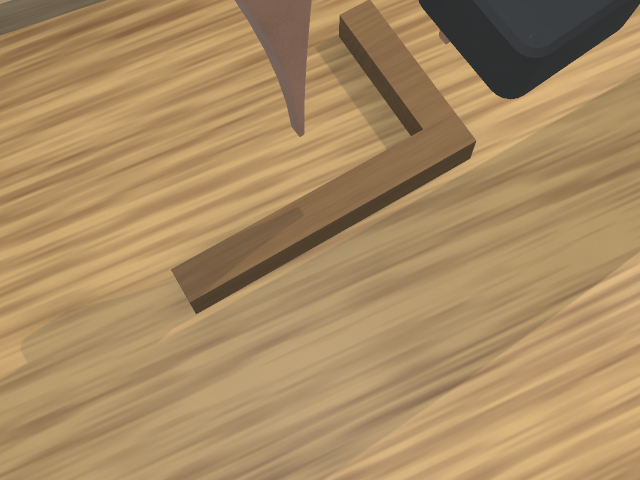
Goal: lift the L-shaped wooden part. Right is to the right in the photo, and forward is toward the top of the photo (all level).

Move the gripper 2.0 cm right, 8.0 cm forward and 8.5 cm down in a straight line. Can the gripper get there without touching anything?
Yes
